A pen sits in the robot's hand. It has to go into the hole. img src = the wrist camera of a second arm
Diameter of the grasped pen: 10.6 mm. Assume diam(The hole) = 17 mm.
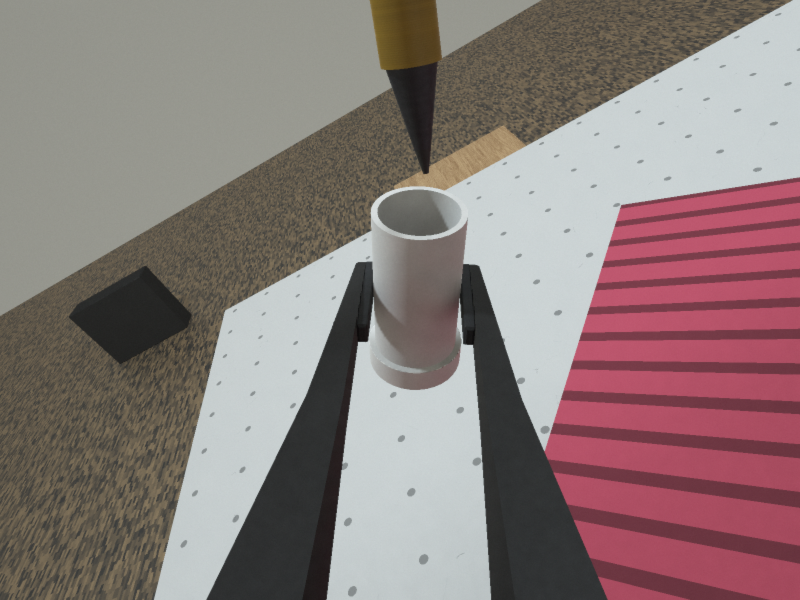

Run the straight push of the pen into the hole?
No. Tilt the pen's tail end 10 deg to the right and 11 deg nearer to the camera, pivoting on its leading end. Then guide it straight in.
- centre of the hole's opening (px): (419, 211)
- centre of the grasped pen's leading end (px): (425, 173)
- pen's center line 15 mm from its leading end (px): (414, 90)
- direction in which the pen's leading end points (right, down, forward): [0.15, 0.85, 0.50]
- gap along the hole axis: 9 mm
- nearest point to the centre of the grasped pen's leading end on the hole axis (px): (420, 169)
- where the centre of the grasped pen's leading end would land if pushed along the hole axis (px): (424, 215)
